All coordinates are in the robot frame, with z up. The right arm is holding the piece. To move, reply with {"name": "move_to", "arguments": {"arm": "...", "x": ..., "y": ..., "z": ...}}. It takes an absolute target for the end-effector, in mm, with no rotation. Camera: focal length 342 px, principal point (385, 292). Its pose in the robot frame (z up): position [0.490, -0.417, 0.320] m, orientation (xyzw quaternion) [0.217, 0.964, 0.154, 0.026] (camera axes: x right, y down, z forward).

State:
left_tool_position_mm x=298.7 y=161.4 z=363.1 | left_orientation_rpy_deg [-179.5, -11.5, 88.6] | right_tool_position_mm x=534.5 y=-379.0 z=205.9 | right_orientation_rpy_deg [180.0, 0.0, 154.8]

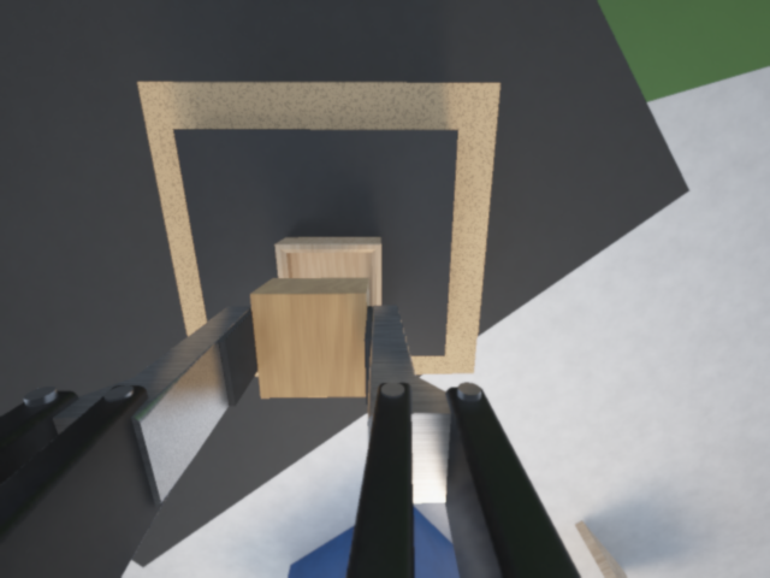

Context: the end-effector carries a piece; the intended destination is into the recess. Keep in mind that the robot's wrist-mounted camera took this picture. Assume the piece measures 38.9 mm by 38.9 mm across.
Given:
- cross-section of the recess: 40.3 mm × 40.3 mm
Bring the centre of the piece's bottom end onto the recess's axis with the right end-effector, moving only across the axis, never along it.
{"name": "move_to", "arguments": {"arm": "right", "x": 532.4, "y": -383.2, "z": 205.9}}
